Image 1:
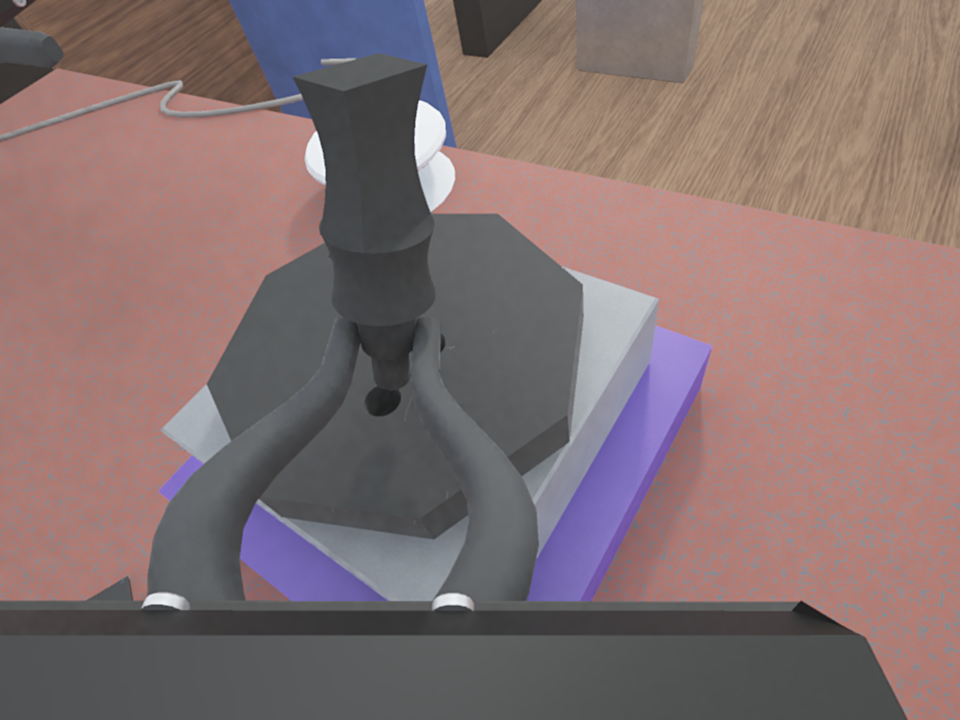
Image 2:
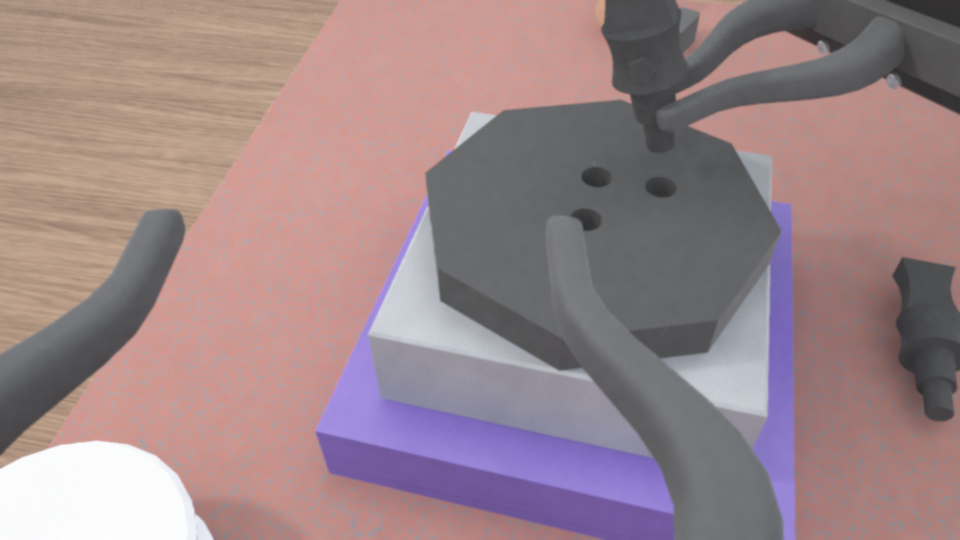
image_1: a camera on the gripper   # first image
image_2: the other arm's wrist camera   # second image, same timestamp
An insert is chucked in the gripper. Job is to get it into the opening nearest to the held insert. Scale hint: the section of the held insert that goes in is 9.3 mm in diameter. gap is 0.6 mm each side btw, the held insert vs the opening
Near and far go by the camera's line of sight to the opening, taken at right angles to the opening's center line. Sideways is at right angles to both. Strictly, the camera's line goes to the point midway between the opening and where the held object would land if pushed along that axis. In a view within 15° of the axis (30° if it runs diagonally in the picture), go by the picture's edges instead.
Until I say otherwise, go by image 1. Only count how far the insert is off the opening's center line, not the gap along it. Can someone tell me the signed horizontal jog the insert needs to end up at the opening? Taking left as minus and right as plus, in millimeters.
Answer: -4.9 mm
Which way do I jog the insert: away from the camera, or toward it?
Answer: away
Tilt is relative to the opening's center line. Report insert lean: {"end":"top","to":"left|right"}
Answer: {"end":"top","to":"right"}
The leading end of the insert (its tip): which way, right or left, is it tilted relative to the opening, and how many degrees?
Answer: Left, 16.0°
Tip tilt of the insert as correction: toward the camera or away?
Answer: As correction, the tip should be tilted 5.8° away from the camera.
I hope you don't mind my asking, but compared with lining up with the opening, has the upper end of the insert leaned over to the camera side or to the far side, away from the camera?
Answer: Far side
